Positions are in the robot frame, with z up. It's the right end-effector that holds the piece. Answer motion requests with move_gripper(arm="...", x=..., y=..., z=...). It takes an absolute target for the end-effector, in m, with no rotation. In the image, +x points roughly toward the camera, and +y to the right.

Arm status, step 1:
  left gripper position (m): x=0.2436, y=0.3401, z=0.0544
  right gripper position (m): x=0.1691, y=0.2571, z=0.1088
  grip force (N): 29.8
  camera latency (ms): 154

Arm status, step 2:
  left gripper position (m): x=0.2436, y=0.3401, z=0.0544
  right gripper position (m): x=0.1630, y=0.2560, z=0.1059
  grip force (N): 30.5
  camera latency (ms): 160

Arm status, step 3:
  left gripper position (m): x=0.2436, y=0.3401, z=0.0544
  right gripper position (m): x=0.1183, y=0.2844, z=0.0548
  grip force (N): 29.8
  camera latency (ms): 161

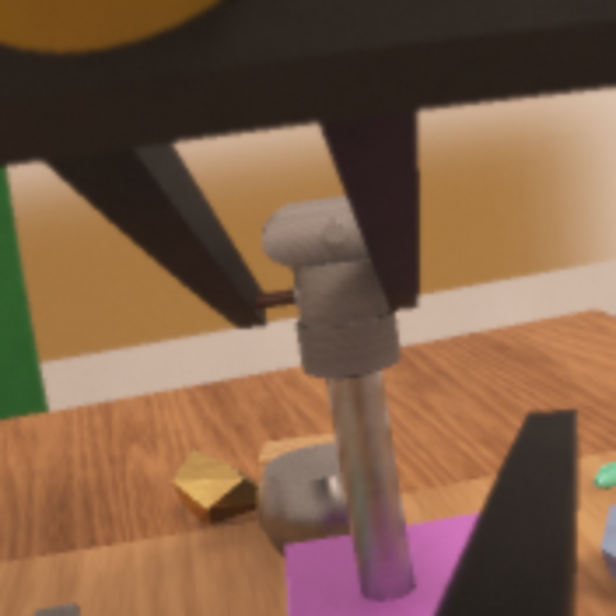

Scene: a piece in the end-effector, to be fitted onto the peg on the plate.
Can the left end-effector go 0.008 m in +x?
move_gripper(arm="left", x=0.2516, y=0.3401, z=0.0544)

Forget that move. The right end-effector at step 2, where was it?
x=0.1630, y=0.2560, z=0.1059

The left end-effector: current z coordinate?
0.0544 m
